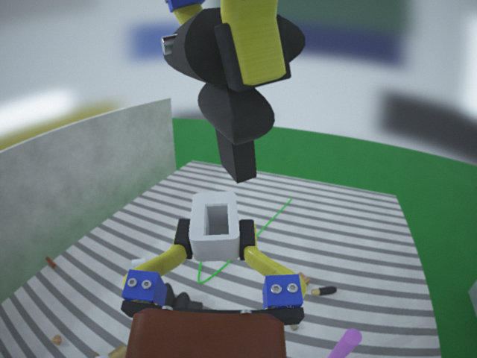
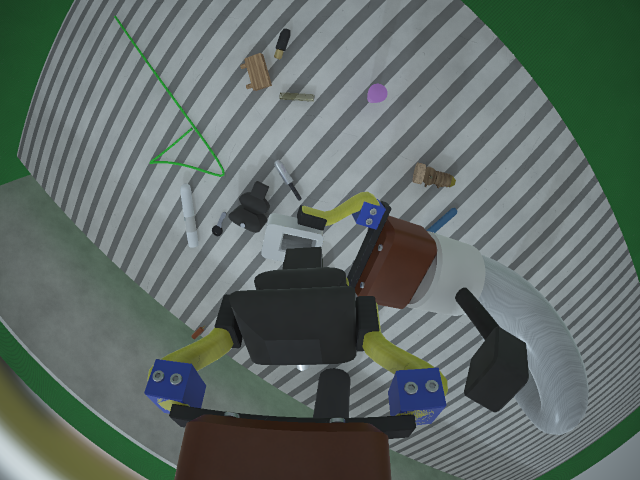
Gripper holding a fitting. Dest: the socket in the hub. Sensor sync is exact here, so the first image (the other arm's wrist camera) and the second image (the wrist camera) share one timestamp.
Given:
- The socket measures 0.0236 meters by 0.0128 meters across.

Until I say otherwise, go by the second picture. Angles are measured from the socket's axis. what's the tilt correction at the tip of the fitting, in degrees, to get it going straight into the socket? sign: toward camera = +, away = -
-5°
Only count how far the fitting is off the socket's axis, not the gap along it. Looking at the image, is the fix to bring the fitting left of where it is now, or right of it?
The fix is to bring it left.
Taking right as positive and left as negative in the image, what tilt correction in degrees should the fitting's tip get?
-4°
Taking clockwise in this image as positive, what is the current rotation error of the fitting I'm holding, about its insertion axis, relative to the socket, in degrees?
-20°
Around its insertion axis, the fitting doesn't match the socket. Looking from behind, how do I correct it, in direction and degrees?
Clockwise by 20°
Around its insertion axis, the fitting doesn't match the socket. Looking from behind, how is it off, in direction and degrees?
Counter-clockwise by 20°
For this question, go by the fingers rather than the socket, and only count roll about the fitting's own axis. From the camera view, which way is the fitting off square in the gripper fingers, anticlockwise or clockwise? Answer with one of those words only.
anticlockwise
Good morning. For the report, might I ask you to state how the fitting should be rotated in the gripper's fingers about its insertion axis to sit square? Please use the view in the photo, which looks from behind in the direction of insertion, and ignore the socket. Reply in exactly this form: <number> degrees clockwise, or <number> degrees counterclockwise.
4 degrees clockwise
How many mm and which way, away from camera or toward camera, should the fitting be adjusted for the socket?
11.5 mm away from the camera.
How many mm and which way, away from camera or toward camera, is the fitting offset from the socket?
11.5 mm toward the camera.
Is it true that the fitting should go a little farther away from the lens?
Yes
